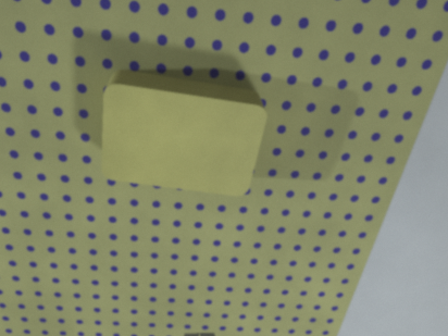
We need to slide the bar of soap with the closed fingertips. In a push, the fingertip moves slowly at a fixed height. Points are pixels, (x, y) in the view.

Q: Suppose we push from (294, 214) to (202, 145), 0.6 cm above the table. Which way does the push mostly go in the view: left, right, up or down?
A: left

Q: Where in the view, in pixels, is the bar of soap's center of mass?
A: (181, 135)

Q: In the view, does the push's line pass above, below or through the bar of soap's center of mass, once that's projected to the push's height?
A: Through it

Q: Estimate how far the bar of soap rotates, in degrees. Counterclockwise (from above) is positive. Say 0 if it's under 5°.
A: 0
